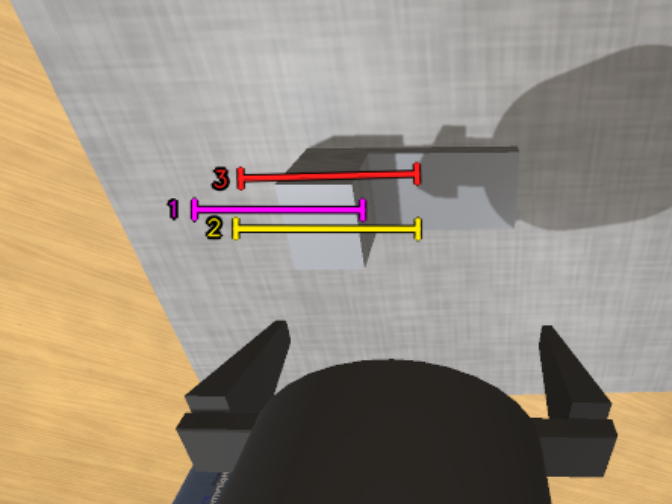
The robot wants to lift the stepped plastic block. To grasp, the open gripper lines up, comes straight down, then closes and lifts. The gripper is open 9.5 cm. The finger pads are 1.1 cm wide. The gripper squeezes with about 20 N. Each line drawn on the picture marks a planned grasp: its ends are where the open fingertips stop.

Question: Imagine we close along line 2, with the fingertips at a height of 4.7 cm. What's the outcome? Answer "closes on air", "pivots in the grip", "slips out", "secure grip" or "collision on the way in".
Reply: secure grip
